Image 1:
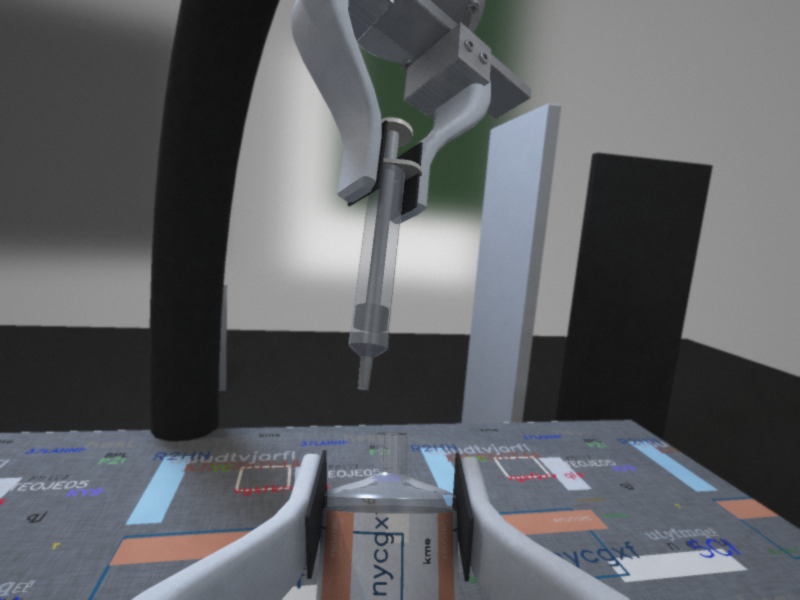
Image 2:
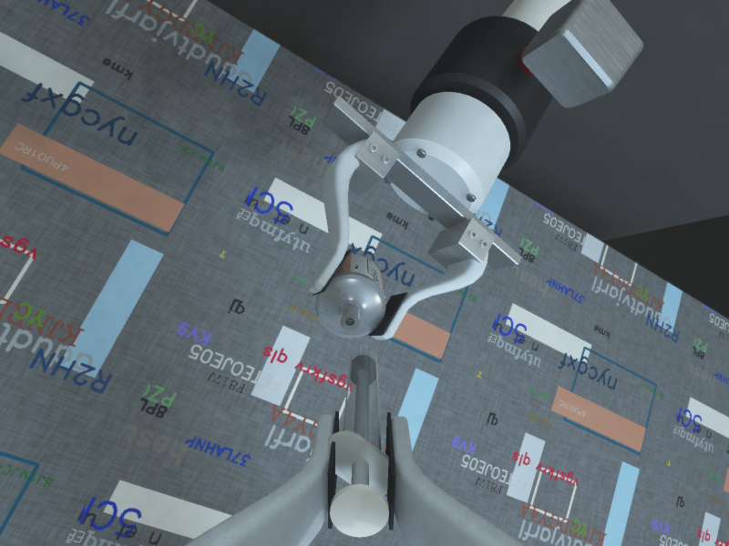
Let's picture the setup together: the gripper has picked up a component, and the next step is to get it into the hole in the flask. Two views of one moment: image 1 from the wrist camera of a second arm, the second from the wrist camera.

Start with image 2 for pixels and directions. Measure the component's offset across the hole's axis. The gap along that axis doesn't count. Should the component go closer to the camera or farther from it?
Closer

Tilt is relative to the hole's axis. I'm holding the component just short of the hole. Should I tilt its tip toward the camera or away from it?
Toward the camera.

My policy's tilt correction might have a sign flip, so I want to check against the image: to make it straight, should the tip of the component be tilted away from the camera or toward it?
The tip should be tilted toward the camera.

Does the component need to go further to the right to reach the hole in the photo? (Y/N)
N

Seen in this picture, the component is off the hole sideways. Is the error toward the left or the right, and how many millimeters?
Toward the right, 6.1 mm

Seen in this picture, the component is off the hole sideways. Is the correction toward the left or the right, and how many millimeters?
Toward the left, 6.1 mm
